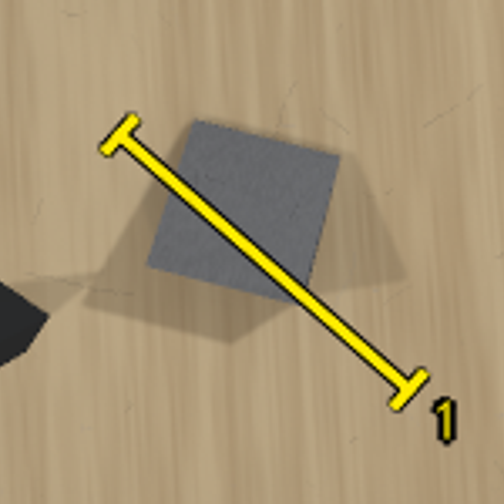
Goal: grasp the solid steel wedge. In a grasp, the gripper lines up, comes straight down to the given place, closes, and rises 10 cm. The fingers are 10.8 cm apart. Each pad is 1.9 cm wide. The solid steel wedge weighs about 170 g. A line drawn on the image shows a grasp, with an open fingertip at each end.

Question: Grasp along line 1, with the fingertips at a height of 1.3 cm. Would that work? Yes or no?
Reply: No
